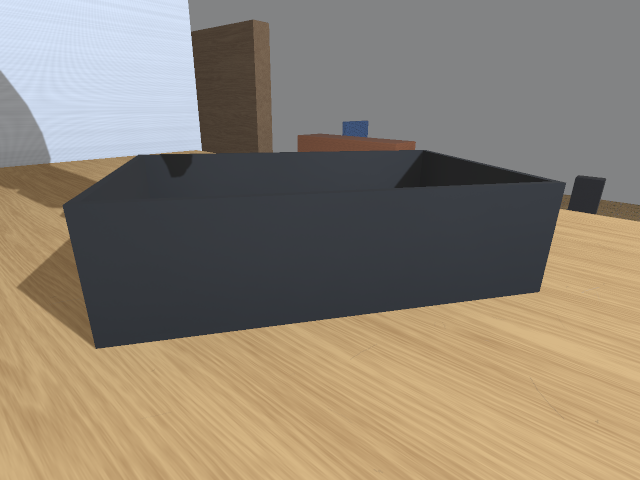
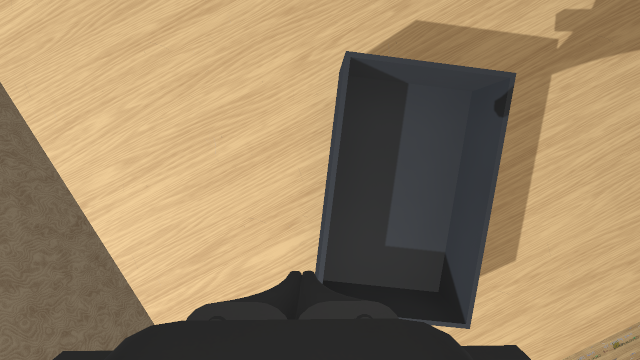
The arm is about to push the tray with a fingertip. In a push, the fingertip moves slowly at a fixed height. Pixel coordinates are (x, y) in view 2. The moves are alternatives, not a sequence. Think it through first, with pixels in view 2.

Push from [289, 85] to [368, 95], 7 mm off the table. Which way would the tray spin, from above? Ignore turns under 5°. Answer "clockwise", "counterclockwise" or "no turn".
Center of mass: [397, 190]
Looking along the push, its line passes 83 mm left of the center of mass.
Pushing on the left turns it clockwise.
Answer: clockwise

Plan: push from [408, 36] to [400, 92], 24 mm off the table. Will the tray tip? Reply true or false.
Center of mass: [397, 190]
The push is 24 mm up, and the edge of the base is 104 mm past the center of mass.
Tipping takes table friction over about 4.3, and most tables have less.
Answer: false

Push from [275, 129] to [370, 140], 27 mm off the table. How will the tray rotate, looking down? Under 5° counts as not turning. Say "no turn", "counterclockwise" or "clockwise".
Center of mass: [397, 190]
Looking along the push, its line passes 42 mm left of the center of mass.
Pushing on the left turns it clockwise.
Answer: clockwise
